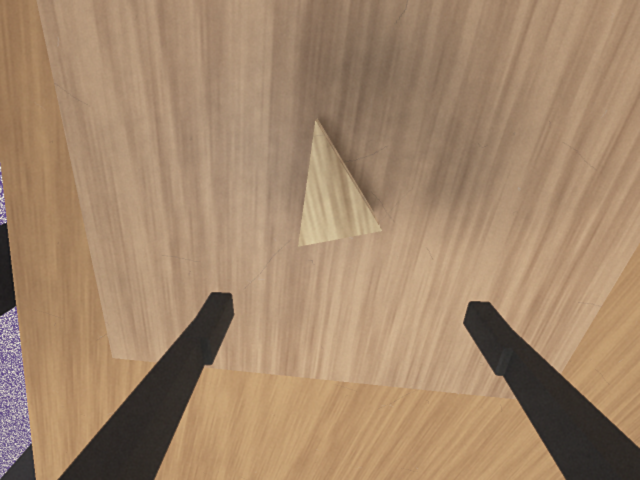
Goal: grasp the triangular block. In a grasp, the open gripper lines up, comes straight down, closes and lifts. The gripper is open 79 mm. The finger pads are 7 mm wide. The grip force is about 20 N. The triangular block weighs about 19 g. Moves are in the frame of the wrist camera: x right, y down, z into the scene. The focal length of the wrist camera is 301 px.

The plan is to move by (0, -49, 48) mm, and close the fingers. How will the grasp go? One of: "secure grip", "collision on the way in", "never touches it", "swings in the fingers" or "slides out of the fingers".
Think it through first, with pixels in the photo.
Open fingertips: (260, 186) and (417, 191)
Their height above the table: 13 mm
Way in: clear.
The fingers overlap it by 15 mm from their tips.
Width at the pads: 29 mm
Once gripped, the pads press on it about 20° from head-on.
Weight: about 19 g
Center of mass: (331, 195), 3 mm horizontally from the middle of where it's gripped
The pads can hold that.
Answer: secure grip
